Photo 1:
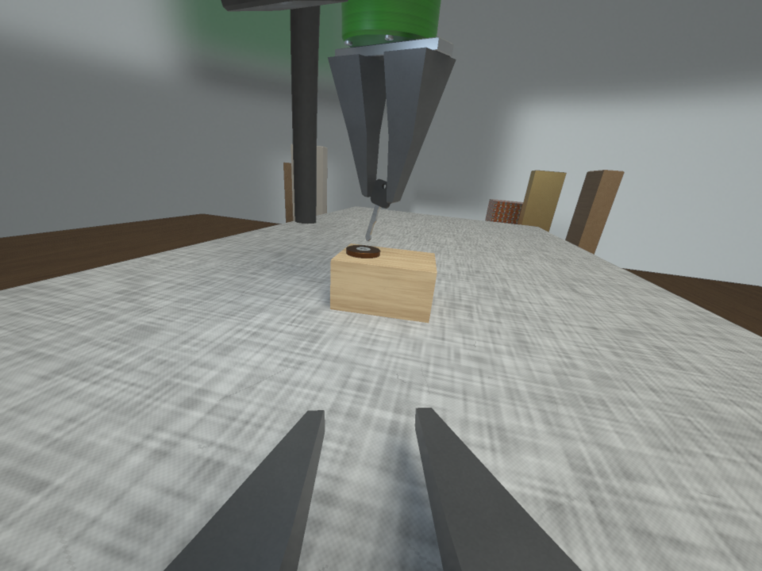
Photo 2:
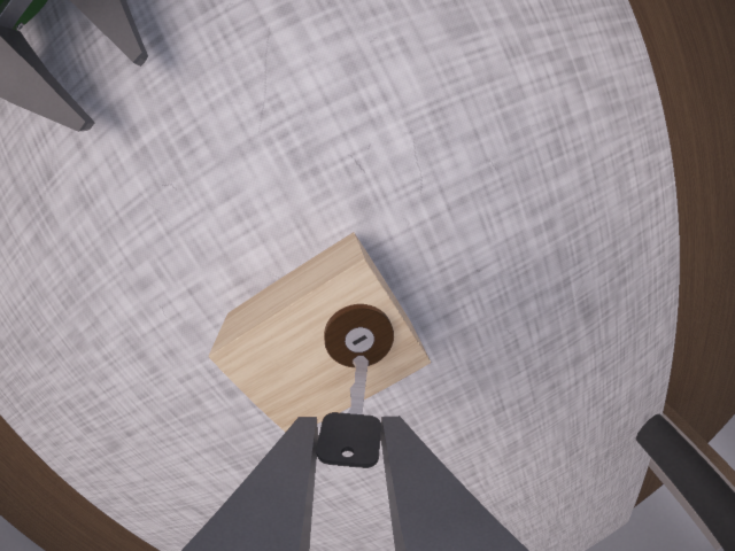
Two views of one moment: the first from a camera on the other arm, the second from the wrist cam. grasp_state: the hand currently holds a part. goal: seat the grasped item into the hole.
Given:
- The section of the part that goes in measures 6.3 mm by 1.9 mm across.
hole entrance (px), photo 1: [363, 248]
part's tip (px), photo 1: [367, 240]
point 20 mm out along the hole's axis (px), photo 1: [364, 226]
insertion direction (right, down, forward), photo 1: [-0.09, 0.93, 0.36]
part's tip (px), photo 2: [361, 357]
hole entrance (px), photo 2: [359, 340]
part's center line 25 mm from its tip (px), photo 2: [354, 402]
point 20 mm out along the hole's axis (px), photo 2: [365, 367]
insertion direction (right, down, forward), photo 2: [-0.14, -0.36, 0.92]
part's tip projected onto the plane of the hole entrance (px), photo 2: [359, 348]
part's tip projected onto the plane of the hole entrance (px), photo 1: [366, 248]

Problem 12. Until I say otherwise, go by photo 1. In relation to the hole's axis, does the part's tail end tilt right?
yes

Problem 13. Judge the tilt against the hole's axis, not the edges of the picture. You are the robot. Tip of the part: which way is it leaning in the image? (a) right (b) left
b

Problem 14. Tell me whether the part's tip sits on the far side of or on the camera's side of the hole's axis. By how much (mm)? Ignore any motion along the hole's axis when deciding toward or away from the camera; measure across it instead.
3.1 mm to the far side

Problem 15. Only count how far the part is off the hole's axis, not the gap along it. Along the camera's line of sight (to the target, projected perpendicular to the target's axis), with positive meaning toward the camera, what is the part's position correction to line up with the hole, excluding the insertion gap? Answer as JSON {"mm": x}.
{"mm": 3.1}

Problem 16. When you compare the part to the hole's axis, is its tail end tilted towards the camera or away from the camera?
towards

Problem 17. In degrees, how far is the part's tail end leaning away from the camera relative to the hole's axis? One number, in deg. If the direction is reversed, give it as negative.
-3

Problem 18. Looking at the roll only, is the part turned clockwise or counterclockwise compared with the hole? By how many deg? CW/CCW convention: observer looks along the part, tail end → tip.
32° clockwise
